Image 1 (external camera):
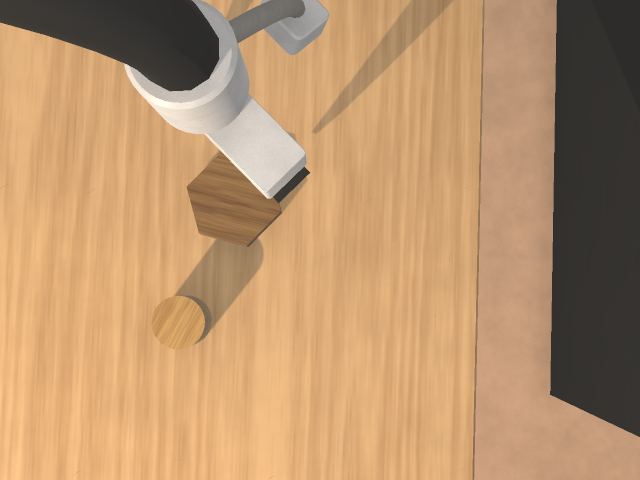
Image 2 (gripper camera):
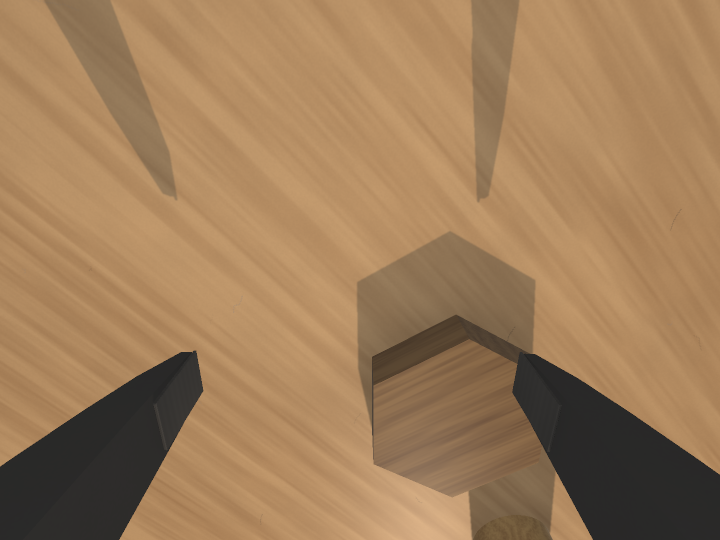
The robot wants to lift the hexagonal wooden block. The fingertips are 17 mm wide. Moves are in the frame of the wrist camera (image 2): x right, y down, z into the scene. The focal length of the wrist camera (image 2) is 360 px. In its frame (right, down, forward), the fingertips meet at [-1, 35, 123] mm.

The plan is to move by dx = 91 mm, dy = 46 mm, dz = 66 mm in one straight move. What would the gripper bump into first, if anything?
The hexagonal wooden block

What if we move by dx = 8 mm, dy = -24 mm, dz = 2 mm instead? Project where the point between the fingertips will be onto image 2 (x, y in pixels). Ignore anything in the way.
[380, 301]
